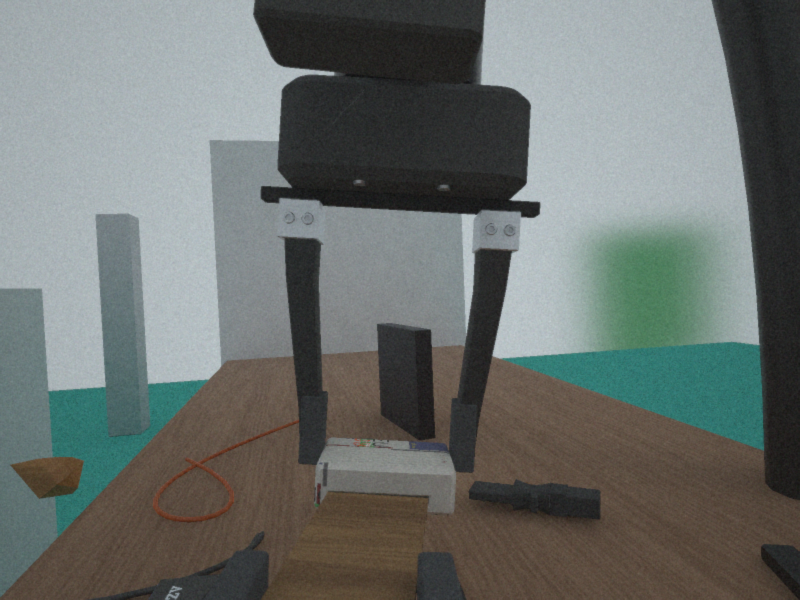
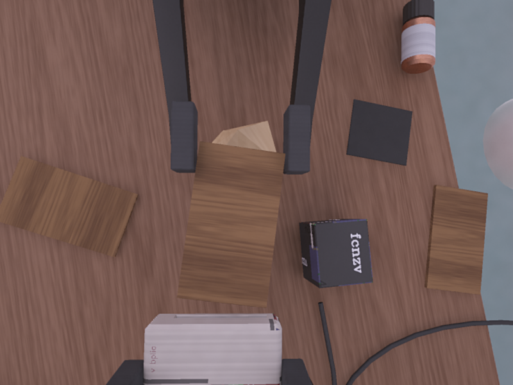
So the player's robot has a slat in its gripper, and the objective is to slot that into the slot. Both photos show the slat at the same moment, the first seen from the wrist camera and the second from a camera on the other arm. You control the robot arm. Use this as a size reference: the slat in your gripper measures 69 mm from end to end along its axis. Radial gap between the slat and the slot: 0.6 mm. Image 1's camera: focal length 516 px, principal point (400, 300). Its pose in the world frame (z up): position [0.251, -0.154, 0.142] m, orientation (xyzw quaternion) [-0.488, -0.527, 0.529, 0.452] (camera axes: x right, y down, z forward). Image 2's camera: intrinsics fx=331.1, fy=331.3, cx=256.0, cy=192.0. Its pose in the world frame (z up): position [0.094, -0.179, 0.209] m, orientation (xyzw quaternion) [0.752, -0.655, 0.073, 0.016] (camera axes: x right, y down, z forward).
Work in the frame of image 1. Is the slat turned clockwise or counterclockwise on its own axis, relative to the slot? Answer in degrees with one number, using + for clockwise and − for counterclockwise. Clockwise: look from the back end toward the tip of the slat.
-2

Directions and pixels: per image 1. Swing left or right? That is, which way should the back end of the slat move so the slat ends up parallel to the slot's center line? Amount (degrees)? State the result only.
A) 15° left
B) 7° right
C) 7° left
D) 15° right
B

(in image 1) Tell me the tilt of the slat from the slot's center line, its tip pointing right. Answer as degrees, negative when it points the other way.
7

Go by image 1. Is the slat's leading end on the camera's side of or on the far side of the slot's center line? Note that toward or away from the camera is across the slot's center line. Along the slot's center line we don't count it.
Camera's side
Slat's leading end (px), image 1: (377, 498)
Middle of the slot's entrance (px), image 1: (378, 499)
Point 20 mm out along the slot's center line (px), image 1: (376, 522)
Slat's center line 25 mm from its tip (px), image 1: (366, 529)
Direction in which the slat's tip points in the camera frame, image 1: [0.11, -0.03, 0.99]
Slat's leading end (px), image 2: (222, 302)
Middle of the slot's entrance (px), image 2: (221, 316)
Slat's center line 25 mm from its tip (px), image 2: (229, 245)
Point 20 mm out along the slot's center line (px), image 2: (222, 270)
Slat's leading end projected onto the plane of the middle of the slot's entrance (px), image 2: (221, 318)
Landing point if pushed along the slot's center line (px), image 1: (378, 490)

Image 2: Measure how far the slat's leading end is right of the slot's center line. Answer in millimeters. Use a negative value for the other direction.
0.1
